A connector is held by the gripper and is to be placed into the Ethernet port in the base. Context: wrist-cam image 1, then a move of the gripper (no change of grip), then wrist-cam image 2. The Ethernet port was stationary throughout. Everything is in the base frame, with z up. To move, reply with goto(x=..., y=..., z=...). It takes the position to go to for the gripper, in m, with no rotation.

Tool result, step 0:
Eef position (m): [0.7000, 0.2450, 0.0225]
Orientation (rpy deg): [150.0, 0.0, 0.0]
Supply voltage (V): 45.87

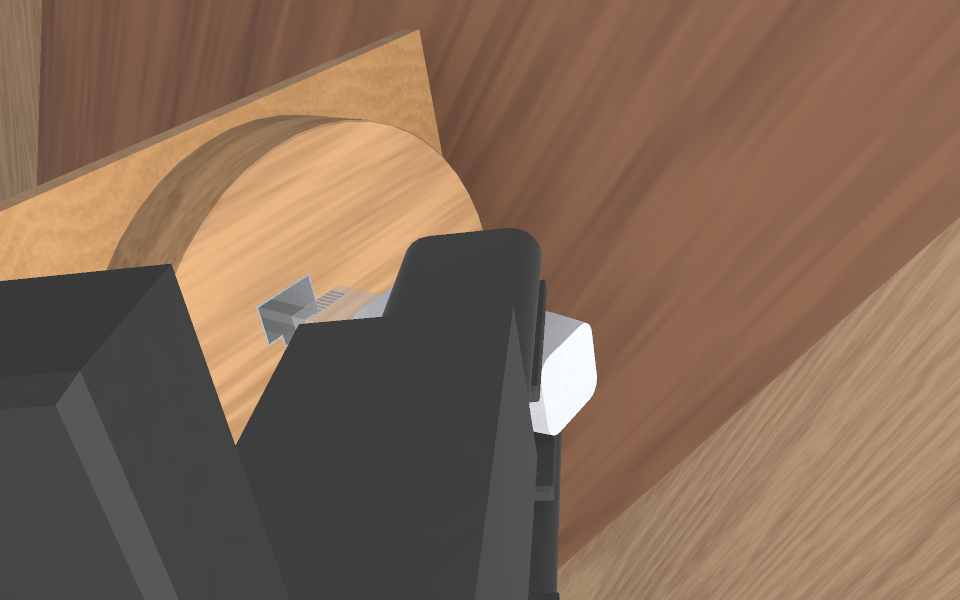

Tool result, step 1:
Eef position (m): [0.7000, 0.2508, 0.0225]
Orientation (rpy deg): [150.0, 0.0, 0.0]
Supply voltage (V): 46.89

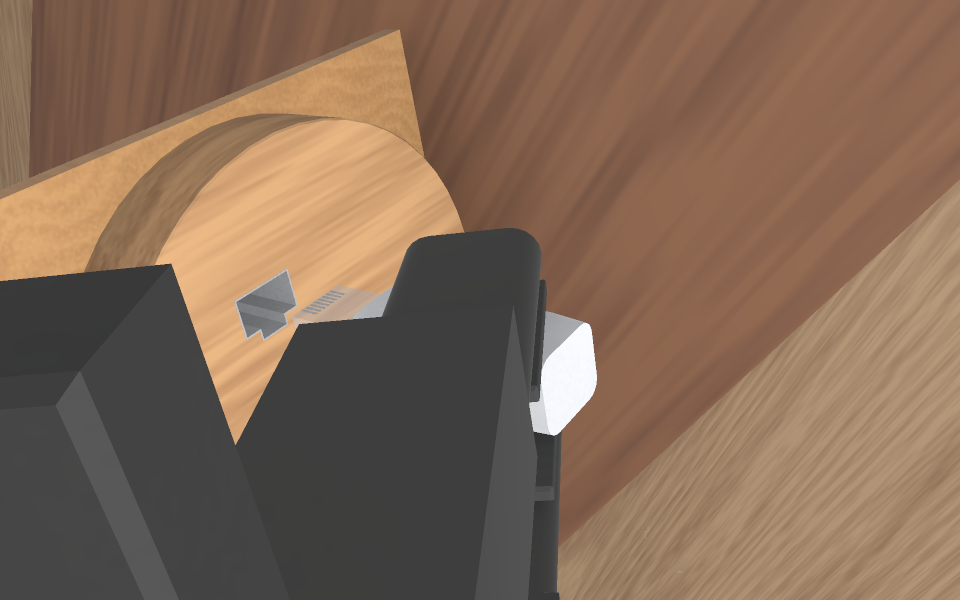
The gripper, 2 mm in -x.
goto(x=0.6980, y=0.2508, z=0.0225)
